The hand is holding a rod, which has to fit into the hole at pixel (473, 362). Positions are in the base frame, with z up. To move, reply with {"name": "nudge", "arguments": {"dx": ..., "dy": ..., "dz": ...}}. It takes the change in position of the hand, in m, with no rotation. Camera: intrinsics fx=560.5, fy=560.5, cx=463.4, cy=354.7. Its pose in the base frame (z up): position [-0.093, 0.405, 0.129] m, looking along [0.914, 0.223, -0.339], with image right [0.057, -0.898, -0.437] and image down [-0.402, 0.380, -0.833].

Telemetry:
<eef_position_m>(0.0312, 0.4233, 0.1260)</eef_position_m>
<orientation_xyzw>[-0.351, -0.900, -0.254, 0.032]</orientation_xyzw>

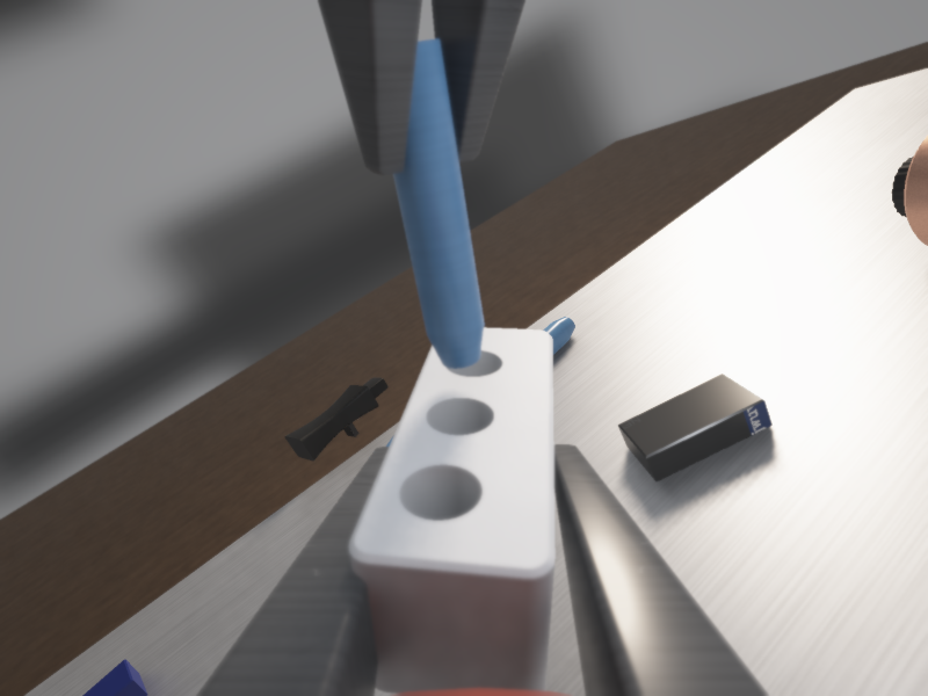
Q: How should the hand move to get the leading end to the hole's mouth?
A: {"name": "nudge", "arguments": {"dx": 0.0099, "dy": -0.0001, "dz": -0.0062}}
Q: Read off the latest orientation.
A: [-0.351, -0.900, -0.254, 0.032]
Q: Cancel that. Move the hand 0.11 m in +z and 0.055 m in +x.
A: {"name": "nudge", "arguments": {"dx": 0.0550, "dy": 0.0000, "dz": 0.1100}}
